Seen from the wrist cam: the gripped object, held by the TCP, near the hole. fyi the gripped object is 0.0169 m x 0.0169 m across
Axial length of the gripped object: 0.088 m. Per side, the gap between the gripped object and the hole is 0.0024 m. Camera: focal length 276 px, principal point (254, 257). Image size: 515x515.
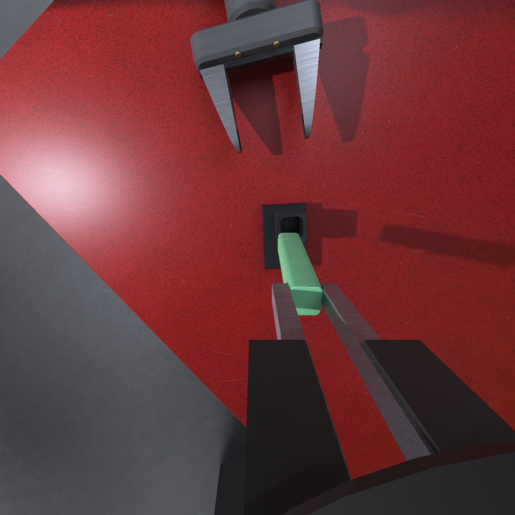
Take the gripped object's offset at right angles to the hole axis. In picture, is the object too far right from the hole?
No

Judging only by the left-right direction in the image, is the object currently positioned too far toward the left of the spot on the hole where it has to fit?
Yes

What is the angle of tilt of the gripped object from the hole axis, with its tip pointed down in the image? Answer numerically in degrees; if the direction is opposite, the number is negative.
-8

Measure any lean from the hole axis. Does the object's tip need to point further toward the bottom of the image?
Yes

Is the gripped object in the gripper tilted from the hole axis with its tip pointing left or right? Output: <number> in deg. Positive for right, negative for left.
1

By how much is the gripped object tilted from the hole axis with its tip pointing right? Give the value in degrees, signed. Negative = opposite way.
1

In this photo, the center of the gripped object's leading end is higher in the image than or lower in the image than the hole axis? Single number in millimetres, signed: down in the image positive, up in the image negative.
5.1
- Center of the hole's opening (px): (291, 228)
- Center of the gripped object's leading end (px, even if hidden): (288, 242)
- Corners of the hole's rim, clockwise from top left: (280, 217), (303, 216), (303, 238), (280, 239)
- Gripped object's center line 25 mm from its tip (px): (291, 254)
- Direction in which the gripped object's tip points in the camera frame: [0.02, -0.39, 0.92]
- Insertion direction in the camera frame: [0.00, -0.25, 0.97]
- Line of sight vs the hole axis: 12°

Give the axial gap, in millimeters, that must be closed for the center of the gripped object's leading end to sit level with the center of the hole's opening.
Hard to tell when looking along the axis: probably 40 to 68 mm. A look from the side would settle it.
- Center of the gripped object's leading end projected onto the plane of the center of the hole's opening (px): (282, 233)
